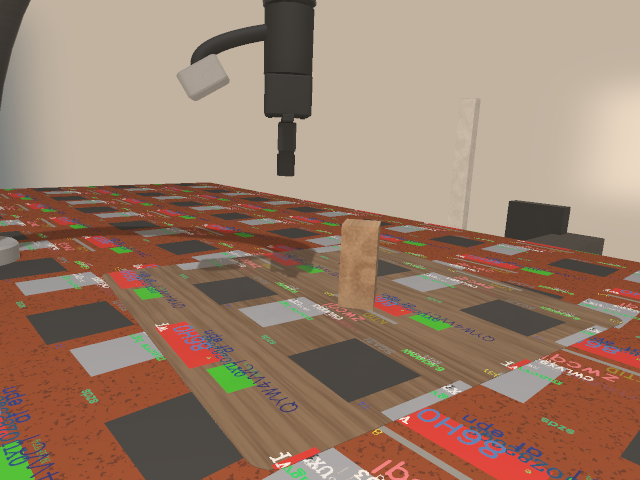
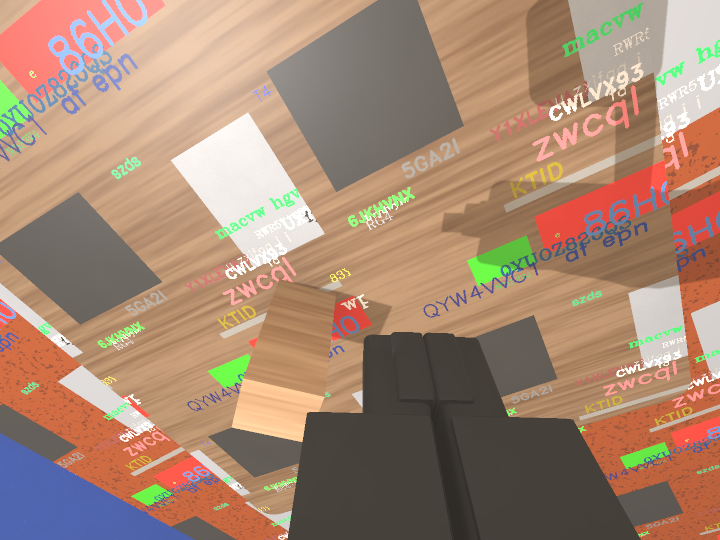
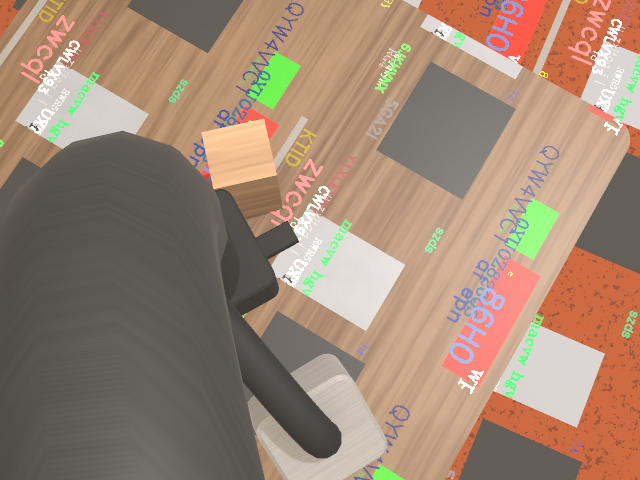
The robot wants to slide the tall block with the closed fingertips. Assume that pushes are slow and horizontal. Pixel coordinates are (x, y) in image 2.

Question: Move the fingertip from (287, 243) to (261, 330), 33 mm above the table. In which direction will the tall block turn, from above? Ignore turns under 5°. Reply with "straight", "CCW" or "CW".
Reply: CCW
